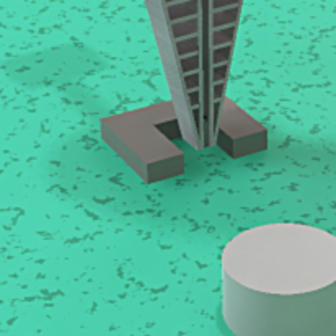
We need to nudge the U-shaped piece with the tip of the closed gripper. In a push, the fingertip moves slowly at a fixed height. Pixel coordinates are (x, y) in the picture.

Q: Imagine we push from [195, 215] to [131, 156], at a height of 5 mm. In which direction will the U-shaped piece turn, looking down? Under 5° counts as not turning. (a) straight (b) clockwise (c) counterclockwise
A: b
